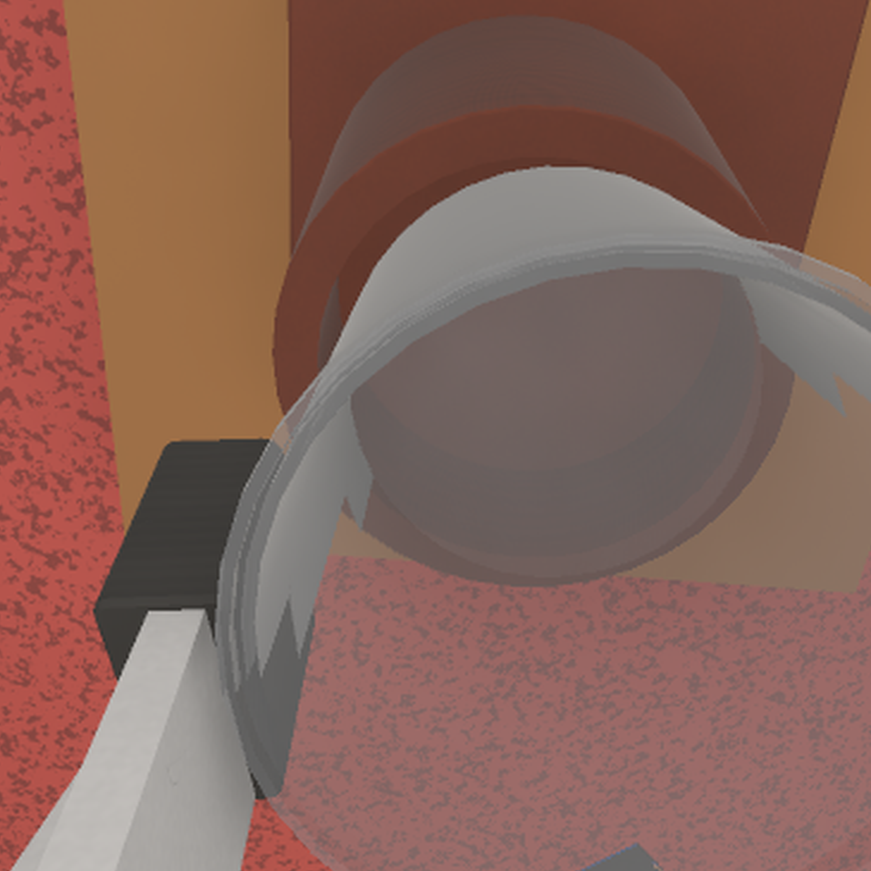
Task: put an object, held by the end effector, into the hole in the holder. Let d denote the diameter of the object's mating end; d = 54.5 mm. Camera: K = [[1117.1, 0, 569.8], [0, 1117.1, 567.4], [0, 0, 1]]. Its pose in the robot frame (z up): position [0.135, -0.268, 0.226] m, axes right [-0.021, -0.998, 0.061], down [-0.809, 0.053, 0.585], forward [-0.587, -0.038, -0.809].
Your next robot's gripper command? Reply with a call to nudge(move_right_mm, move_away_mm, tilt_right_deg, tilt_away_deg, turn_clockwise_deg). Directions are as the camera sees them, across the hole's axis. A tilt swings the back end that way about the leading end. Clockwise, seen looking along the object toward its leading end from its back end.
nudge(-2.5, 3.9, -3, 9, 0)
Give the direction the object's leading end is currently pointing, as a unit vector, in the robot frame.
[-0.16, 0.05, -0.99]
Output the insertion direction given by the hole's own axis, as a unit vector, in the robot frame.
[0.00, 0.00, -1.00]
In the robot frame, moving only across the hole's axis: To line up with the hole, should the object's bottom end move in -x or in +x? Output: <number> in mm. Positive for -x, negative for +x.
4
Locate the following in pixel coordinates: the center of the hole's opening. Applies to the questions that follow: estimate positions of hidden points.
(538, 380)
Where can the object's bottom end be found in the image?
(558, 390)
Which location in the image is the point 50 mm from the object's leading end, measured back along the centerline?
(612, 564)
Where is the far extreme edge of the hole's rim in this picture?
(557, 556)
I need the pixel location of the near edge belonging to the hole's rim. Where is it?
(515, 158)
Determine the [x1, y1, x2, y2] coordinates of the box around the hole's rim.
[319, 157, 753, 557]
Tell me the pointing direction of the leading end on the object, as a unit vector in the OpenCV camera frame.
[-0.10, -0.45, 0.89]
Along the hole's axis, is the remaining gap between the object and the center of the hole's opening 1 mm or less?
No
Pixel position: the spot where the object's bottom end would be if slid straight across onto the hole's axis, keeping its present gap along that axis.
(542, 419)
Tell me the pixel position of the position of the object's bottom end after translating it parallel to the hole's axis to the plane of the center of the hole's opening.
(554, 352)
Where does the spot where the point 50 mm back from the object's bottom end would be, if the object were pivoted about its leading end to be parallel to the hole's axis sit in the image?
(587, 640)
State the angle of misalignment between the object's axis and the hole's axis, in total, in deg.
9°
